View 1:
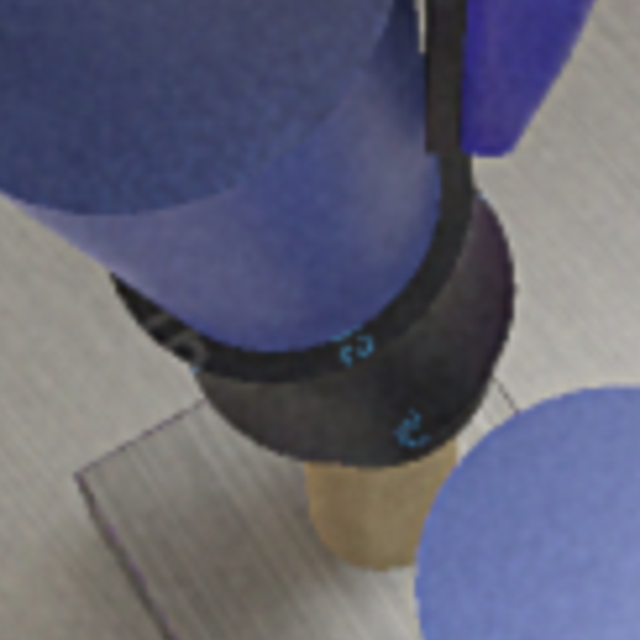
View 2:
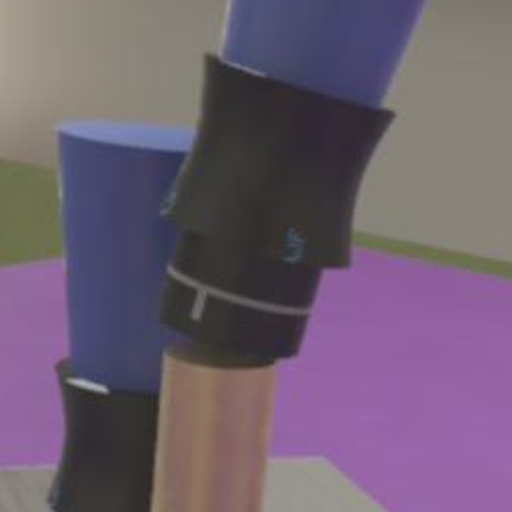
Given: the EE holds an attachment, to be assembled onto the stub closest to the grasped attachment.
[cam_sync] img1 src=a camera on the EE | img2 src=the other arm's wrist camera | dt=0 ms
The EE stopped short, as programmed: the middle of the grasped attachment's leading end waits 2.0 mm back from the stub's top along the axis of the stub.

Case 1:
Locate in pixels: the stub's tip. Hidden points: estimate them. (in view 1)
[377, 324]
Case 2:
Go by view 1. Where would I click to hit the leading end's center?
[379, 353]
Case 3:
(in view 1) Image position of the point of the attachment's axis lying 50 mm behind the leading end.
[235, 120]
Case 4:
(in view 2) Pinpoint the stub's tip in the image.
[221, 354]
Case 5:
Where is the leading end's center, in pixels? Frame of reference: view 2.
[227, 334]
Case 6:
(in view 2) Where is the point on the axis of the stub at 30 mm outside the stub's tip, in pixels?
[240, 136]
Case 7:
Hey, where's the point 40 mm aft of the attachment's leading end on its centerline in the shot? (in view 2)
[308, 55]
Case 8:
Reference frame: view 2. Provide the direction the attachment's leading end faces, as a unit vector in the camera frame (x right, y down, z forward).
[-0.30, 0.93, 0.18]
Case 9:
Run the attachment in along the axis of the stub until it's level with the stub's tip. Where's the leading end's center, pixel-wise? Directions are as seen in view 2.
[226, 348]
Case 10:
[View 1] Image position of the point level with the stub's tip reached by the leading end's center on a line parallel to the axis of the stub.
[379, 362]
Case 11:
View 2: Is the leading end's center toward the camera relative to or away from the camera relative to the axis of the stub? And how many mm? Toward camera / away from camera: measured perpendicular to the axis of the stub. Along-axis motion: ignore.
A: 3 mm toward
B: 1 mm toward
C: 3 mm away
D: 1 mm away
C
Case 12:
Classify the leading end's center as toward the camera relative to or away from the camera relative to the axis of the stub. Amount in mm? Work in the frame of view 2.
Away, 3 mm
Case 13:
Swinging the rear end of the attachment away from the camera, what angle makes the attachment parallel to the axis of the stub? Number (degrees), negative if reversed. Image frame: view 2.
-1
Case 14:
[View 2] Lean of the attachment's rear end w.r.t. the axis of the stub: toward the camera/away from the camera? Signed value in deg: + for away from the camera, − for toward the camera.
+1
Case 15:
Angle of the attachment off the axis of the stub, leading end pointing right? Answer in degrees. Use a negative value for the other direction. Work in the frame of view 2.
-11
